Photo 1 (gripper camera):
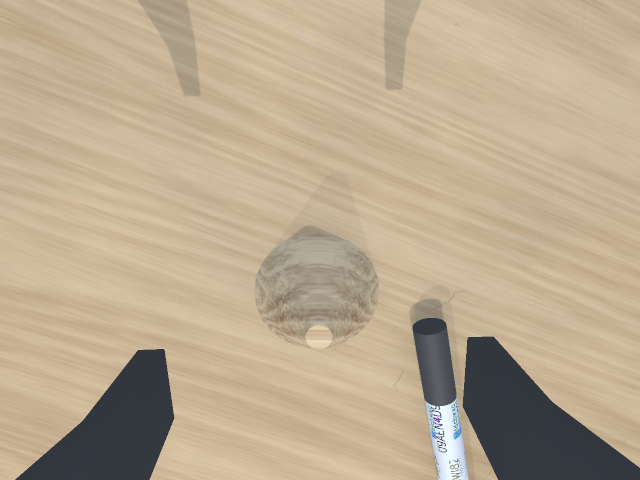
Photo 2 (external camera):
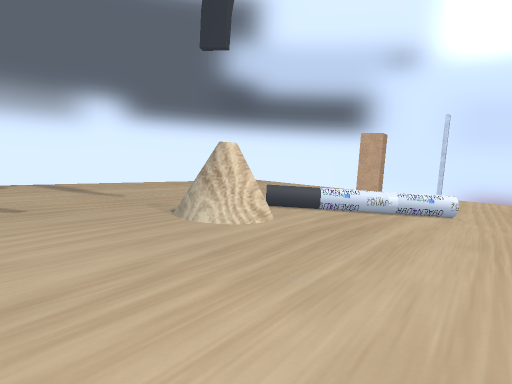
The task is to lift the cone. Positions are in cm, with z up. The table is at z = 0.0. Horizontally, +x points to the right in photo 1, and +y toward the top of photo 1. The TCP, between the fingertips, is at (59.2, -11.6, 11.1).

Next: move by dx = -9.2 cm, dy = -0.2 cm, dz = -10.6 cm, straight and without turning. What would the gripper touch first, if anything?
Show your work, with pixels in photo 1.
Path of the gripper's tip: (317, 379) to (111, 250)
Height above the table: 11.1 cm to 0.5 cm
Nothing is in the way.
Answer: Nothing

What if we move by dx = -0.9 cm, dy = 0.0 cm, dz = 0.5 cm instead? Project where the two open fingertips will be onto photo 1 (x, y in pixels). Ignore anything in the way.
(128, 396) and (435, 384)

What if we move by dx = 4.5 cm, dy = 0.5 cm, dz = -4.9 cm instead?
(337, 285) and (550, 278)

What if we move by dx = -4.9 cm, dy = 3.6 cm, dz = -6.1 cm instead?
(62, 191) and (278, 184)
